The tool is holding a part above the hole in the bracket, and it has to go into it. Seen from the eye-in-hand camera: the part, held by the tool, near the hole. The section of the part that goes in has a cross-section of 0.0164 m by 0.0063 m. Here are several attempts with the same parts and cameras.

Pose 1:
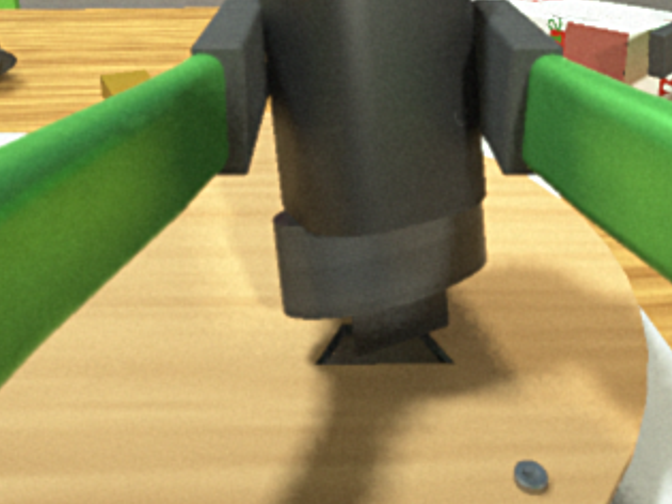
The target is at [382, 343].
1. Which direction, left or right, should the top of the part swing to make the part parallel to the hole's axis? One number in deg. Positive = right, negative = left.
+7

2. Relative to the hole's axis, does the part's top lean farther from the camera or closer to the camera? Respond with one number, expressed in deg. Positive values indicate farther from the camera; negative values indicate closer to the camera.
+7

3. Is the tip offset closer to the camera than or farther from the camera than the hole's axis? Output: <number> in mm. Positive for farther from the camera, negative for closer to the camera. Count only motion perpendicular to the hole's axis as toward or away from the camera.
+1.5

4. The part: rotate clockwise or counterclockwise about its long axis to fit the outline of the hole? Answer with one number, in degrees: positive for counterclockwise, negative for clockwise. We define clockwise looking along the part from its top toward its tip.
-22

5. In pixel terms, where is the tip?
[395, 332]

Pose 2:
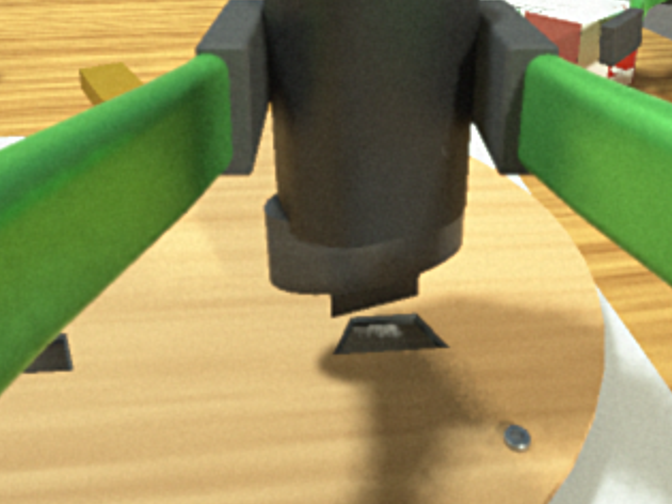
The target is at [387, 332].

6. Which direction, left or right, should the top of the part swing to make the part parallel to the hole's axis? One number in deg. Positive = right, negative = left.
+1

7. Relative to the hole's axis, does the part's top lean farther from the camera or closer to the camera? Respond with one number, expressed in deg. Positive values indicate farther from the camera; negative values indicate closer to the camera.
-5

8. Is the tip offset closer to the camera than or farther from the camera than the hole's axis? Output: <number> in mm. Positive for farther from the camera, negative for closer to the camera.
-2.6

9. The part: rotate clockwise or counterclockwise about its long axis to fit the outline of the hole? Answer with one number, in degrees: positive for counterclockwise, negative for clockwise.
-13

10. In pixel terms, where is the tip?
[369, 295]

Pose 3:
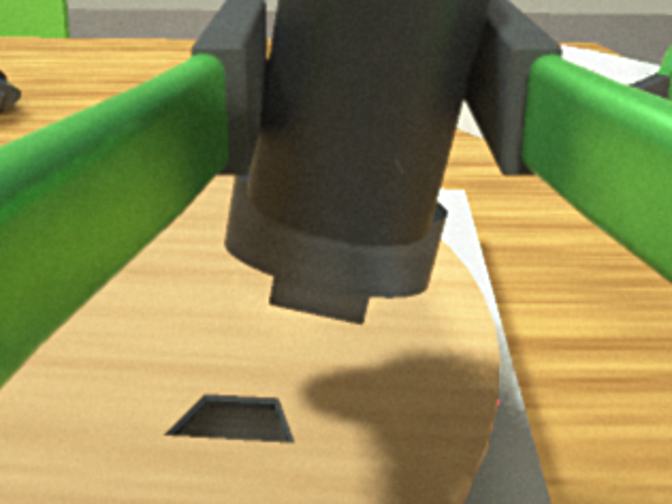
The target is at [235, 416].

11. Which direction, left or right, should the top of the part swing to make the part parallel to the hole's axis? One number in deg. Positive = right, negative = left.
-9

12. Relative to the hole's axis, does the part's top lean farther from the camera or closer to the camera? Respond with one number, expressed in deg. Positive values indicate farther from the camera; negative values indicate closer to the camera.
-7

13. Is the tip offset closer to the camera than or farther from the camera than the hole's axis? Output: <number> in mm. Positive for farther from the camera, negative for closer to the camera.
+6.1

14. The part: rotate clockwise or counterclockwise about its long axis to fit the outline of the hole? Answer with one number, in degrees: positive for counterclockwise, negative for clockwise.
+1

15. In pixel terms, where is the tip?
[317, 303]

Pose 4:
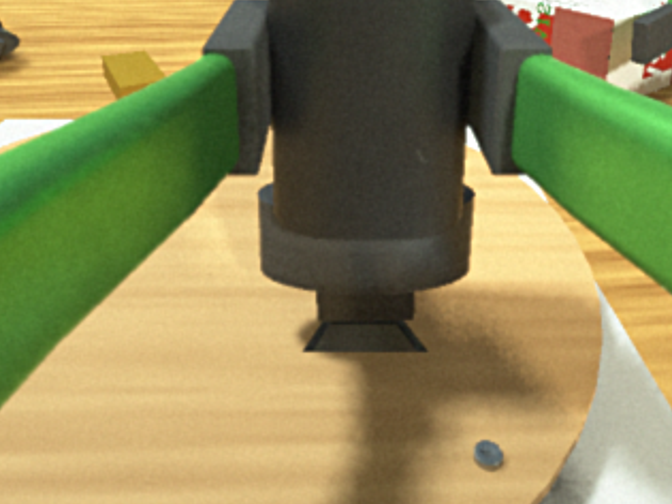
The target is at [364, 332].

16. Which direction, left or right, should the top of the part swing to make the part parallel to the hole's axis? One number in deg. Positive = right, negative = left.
0

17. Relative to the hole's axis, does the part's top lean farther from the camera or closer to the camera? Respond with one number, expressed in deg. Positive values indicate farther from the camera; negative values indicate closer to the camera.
0

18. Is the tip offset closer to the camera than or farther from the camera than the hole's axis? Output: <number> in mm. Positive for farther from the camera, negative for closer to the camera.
0.0

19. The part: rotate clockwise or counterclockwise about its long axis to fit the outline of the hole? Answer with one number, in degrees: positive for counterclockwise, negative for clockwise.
0

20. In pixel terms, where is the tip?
[364, 308]

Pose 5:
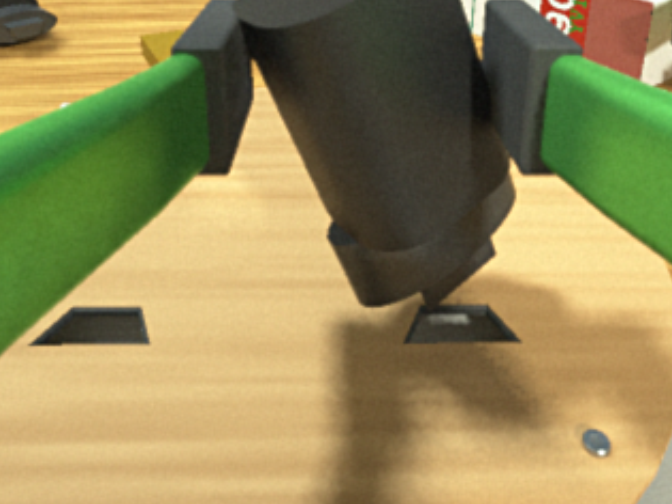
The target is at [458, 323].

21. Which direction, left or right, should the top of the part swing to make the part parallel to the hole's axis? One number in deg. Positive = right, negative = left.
+19

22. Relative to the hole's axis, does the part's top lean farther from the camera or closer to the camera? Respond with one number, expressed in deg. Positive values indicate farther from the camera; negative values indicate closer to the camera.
-10

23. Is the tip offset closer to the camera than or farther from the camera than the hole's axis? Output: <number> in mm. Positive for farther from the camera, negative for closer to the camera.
+0.7

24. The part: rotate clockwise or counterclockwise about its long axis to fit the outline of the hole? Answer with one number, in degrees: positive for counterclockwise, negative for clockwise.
-30

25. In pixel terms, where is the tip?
[452, 274]

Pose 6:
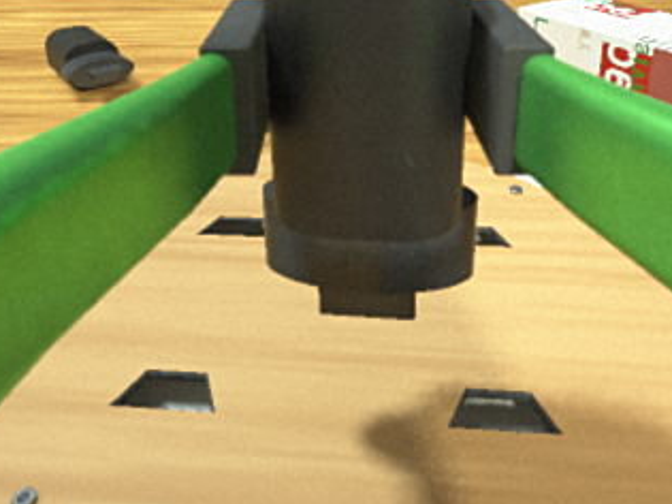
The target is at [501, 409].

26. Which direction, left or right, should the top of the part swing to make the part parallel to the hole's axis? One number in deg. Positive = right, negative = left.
0

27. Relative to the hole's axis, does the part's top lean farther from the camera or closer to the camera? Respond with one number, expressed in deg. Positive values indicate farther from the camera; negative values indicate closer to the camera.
0

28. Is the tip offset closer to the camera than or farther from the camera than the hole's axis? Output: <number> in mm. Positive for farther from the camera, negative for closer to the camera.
-8.5

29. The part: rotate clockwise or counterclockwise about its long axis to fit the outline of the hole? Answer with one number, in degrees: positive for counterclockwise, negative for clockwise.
+1

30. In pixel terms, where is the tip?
[368, 305]

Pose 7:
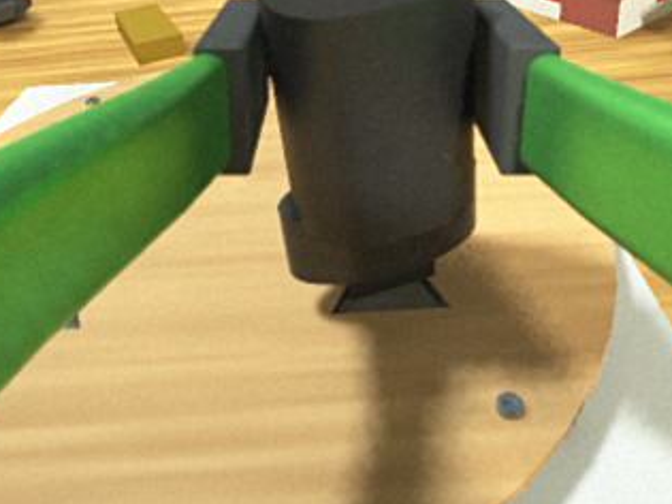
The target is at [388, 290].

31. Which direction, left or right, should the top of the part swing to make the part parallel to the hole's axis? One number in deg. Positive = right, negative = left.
+2

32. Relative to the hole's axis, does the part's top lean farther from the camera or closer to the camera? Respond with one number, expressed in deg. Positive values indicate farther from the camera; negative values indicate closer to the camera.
-5

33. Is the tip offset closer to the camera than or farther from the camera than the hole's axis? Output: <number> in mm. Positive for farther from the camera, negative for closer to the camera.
+2.1

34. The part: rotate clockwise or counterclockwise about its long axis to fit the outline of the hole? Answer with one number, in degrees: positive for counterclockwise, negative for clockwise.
-15

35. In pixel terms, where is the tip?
[388, 276]
